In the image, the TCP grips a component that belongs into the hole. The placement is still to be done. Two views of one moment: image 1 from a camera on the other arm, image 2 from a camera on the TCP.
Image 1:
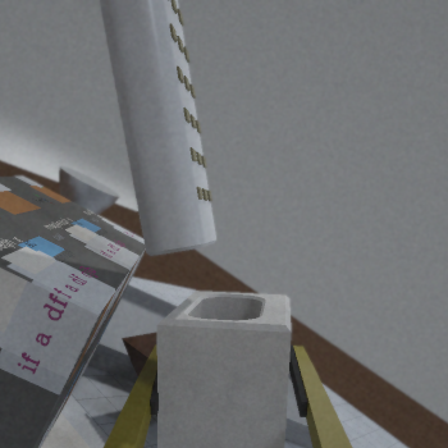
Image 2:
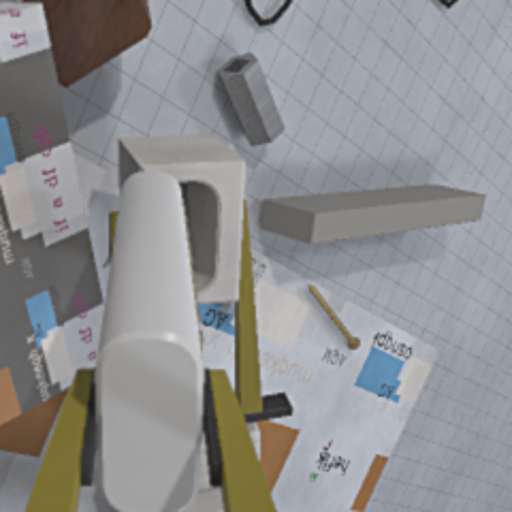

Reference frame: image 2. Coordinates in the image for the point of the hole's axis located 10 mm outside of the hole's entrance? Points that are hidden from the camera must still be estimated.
[194, 249]
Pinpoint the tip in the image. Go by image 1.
[184, 248]
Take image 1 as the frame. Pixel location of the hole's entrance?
[227, 305]
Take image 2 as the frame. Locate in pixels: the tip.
[150, 230]
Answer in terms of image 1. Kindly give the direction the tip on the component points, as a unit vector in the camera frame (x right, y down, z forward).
[0.16, 0.97, 0.17]
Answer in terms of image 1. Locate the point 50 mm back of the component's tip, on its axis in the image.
[158, 99]
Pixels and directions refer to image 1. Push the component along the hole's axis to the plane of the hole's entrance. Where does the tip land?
[184, 297]
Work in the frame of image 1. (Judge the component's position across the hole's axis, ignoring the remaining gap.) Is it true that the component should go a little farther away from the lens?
No
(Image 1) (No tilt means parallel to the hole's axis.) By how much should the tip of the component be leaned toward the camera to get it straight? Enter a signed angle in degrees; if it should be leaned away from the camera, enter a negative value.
-2°
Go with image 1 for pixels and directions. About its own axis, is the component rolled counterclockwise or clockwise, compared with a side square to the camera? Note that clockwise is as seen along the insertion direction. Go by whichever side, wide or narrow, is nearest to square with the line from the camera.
clockwise
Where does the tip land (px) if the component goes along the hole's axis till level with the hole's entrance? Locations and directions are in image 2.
[141, 216]
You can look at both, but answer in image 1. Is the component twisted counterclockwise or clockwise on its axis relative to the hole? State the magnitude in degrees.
0°
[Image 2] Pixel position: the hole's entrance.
[187, 240]
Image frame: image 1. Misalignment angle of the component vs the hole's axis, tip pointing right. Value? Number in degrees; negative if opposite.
+11
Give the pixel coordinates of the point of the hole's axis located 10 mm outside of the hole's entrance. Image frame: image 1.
[228, 275]
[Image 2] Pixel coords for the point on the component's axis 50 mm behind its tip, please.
[150, 283]
